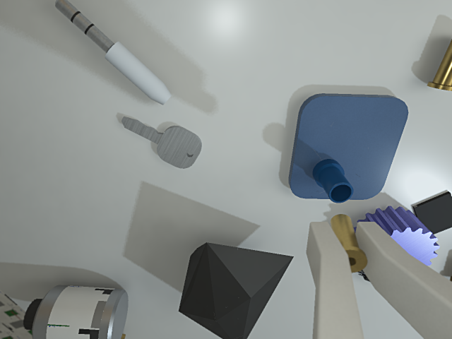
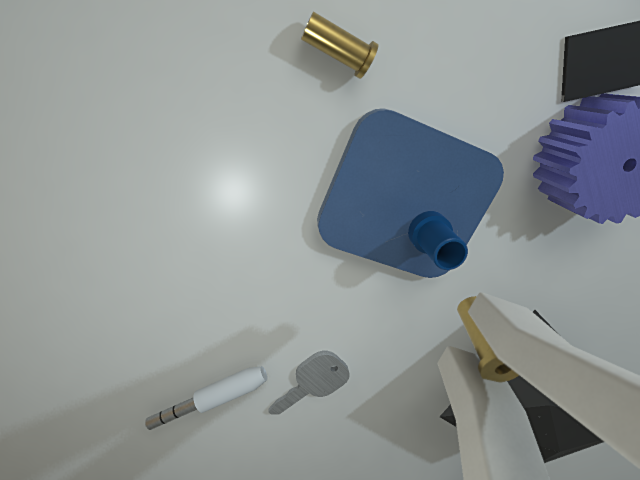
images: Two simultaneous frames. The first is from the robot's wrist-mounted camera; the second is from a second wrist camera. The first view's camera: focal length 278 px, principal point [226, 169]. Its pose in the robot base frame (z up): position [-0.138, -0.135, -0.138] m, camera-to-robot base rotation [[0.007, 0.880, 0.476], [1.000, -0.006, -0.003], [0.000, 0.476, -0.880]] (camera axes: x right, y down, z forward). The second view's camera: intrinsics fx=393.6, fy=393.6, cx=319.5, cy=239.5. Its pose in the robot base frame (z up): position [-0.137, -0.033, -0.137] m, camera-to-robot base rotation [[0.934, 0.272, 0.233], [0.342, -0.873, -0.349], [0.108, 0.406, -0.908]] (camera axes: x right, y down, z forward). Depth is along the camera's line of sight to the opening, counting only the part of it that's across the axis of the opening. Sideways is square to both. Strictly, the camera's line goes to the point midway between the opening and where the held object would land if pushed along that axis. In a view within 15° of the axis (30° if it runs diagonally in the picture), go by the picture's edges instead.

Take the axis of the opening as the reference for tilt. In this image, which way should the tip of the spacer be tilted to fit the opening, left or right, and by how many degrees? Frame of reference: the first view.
Left, 10 degrees
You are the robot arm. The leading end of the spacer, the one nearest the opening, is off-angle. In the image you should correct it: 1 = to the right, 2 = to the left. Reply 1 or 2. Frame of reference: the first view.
2
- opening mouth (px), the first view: [341, 193]
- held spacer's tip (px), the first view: [340, 222]
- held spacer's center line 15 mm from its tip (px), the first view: [346, 244]
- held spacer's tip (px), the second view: [471, 306]
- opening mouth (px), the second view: [451, 254]
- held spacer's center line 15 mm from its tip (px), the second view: [489, 342]
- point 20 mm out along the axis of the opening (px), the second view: [475, 281]
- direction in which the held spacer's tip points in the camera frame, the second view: [-0.06, -0.58, 0.81]
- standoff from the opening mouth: 22.7 mm
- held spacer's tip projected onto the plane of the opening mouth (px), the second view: [444, 273]
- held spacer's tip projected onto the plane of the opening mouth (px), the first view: [325, 195]
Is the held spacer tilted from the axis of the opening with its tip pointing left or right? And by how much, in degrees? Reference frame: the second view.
10 deg right
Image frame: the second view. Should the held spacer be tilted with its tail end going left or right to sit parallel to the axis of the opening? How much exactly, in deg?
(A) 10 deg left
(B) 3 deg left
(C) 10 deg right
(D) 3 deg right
C
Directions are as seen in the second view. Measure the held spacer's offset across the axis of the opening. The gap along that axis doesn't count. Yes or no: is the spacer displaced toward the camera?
No
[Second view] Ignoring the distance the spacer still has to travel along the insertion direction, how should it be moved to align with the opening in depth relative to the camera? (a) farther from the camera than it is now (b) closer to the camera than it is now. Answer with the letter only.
b
